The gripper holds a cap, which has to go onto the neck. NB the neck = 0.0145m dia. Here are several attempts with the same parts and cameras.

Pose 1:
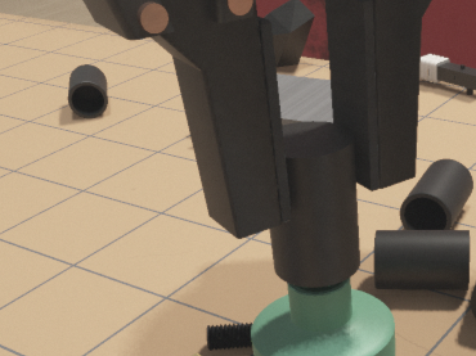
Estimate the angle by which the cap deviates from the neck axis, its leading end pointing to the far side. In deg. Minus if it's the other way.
0

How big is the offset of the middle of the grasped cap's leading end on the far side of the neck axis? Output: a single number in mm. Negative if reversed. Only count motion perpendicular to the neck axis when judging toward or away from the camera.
0

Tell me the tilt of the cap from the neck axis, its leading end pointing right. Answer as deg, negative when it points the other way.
0

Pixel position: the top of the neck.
x=318, y=277

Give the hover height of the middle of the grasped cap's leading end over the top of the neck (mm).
3 mm

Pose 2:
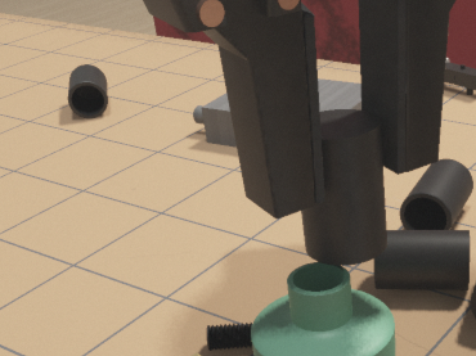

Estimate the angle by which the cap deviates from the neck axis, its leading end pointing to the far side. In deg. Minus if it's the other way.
-2

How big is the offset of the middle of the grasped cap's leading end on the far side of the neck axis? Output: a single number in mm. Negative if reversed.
10

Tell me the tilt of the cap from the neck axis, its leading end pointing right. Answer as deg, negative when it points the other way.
1

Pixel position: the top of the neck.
x=318, y=277

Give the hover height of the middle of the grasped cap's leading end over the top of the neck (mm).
2 mm

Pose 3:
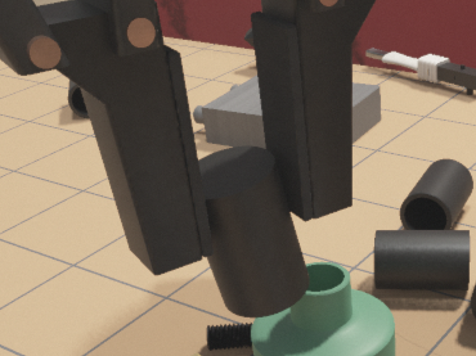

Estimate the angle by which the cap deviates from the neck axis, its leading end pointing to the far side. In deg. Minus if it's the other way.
5

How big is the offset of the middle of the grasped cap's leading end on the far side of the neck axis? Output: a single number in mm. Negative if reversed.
-6

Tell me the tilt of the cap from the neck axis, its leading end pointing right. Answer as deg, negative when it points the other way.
9

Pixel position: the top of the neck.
x=318, y=277

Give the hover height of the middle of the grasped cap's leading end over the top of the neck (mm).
2 mm

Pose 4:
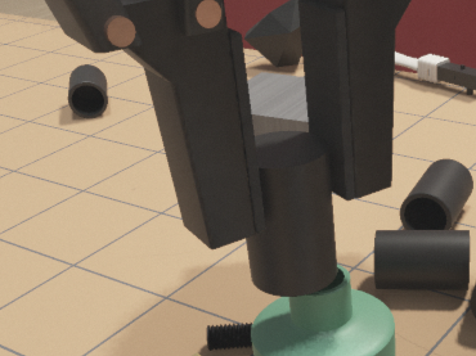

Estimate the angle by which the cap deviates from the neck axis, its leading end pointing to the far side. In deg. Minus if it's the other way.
0

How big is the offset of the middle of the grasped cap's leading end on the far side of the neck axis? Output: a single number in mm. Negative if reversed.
0

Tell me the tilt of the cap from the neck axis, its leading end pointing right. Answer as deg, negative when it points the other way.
0

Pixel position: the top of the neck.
x=318, y=277

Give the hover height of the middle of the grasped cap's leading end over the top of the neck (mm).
2 mm

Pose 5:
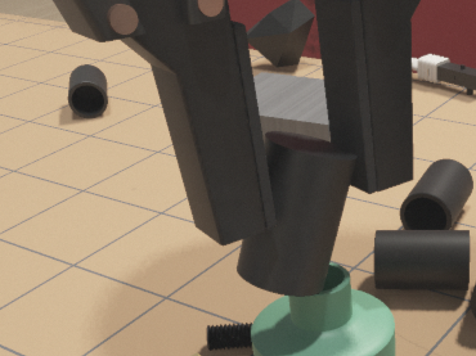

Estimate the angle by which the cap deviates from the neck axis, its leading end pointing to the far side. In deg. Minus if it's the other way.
-10

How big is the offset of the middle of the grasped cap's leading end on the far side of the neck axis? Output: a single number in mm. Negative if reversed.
-5

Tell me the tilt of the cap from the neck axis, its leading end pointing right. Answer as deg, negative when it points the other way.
-18

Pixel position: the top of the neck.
x=318, y=277

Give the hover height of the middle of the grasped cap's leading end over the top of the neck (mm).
4 mm

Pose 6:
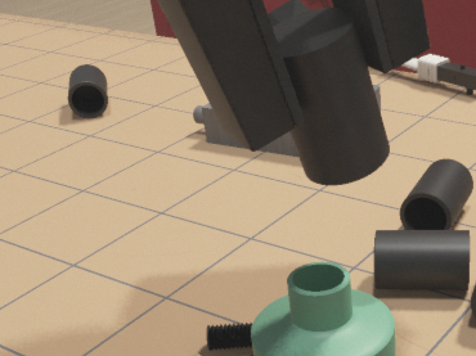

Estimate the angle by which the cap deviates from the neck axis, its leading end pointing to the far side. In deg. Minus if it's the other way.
8

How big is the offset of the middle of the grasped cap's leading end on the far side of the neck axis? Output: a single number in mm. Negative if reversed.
8

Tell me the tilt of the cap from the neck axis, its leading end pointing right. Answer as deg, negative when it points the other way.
13

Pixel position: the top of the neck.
x=318, y=277

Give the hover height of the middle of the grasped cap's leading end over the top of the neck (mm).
25 mm

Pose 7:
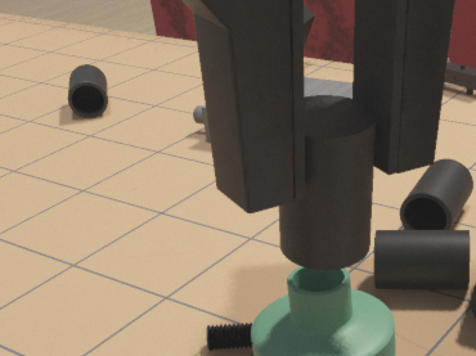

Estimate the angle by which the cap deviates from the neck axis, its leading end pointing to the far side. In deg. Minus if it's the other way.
4

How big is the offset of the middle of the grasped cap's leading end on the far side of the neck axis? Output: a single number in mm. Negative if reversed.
-4

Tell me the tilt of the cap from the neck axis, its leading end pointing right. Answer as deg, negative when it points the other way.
-4

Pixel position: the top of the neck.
x=318, y=277

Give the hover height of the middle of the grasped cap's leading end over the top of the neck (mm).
10 mm

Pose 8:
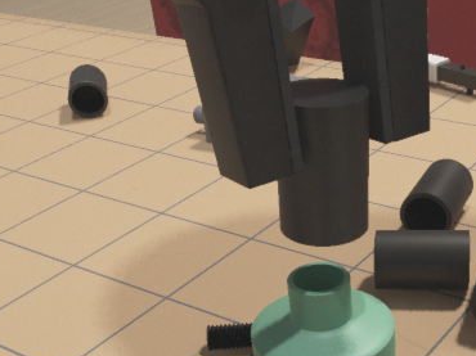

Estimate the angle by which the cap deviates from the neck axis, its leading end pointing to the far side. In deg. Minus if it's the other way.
-2

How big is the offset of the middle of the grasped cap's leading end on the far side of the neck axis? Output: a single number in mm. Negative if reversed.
1

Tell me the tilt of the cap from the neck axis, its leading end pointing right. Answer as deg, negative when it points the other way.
-3

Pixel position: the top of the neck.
x=318, y=277

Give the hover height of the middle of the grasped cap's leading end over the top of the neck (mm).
12 mm
